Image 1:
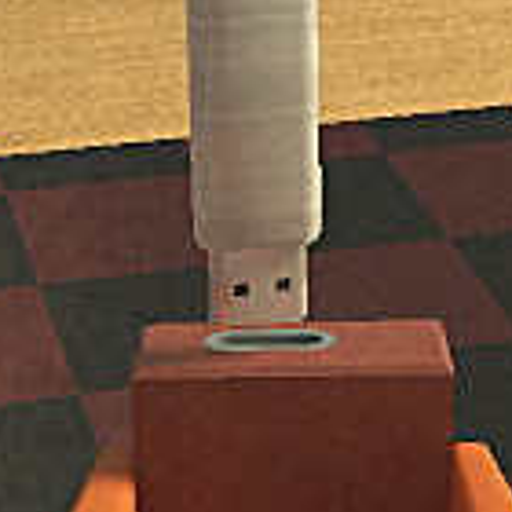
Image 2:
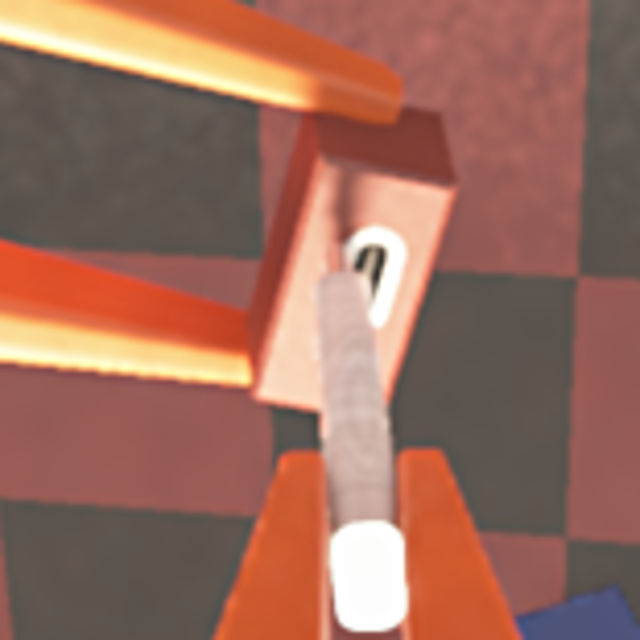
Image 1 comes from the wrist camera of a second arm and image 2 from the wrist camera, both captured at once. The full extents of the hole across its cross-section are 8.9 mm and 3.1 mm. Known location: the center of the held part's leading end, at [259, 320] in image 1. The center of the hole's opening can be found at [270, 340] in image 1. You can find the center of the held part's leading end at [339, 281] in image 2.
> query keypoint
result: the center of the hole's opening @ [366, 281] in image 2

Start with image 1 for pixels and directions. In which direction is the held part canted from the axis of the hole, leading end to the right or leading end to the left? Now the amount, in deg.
0°

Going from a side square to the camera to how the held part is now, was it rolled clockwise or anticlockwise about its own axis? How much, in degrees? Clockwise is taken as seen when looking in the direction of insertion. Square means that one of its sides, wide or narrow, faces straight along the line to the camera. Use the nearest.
Anticlockwise, 17°

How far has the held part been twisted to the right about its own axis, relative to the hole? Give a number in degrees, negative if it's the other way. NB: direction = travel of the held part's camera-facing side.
18

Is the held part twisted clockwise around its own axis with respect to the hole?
No

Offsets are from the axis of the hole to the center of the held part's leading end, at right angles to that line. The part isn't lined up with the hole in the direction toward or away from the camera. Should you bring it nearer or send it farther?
Farther
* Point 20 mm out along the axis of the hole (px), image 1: [266, 110]
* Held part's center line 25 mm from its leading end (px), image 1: [251, 22]
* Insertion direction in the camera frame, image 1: [0.03, 0.94, 0.35]
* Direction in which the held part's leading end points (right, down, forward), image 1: [0.04, 0.93, 0.36]
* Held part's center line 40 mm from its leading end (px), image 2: [364, 529]
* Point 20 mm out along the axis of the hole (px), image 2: [382, 394]
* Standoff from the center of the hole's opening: 3 mm
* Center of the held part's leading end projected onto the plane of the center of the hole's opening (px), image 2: [337, 267]
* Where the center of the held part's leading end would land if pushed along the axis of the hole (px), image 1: [259, 351]

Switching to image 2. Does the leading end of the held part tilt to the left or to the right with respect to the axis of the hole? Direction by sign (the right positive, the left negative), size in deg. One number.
1
